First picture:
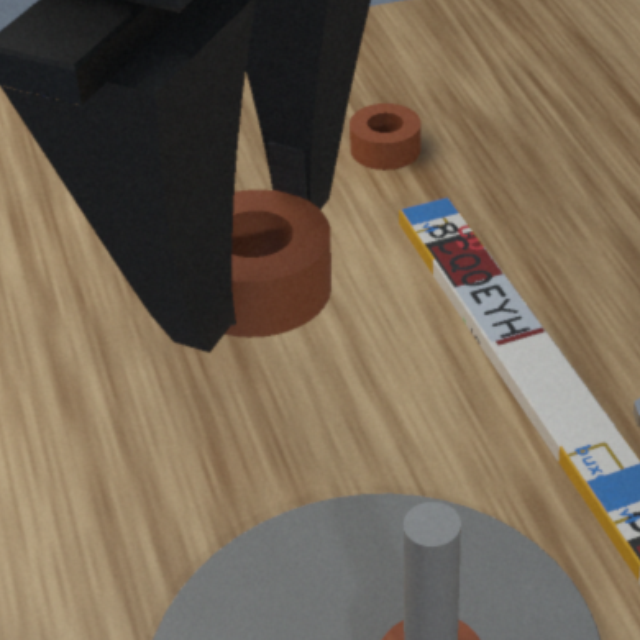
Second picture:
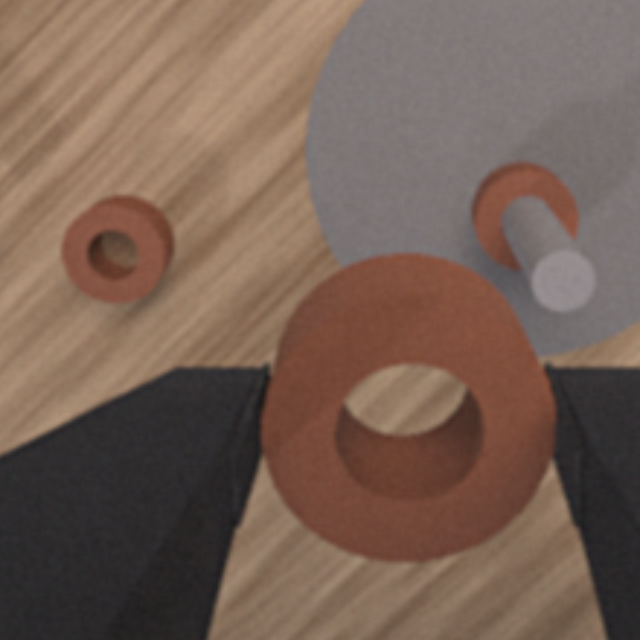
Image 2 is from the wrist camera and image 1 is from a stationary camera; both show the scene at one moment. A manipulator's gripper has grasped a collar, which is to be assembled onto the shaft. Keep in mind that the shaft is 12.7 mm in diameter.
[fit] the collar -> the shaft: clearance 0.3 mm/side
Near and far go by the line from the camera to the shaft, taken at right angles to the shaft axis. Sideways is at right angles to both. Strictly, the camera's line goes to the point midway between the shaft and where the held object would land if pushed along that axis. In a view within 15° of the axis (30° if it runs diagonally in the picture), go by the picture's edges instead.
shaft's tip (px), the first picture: (432, 523)
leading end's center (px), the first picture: (256, 289)
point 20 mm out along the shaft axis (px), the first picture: (432, 460)
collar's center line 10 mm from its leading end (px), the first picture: (254, 243)
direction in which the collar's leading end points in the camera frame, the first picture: [-0.05, 0.83, 0.56]
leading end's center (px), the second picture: (403, 375)
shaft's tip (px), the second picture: (563, 281)
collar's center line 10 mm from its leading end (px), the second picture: (409, 422)
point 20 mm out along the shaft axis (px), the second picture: (585, 316)
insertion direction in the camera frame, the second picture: [-0.03, -0.23, 0.97]
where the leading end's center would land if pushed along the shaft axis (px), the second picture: (393, 187)
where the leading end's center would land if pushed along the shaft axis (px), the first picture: (282, 612)
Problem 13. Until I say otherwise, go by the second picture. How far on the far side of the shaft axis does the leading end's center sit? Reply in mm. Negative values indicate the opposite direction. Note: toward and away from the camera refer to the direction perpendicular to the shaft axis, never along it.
-30.1
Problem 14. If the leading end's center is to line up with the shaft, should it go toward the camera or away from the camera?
away
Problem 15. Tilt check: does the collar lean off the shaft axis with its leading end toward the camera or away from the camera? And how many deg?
toward, 1 deg
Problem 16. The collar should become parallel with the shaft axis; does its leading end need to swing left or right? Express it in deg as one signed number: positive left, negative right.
-1
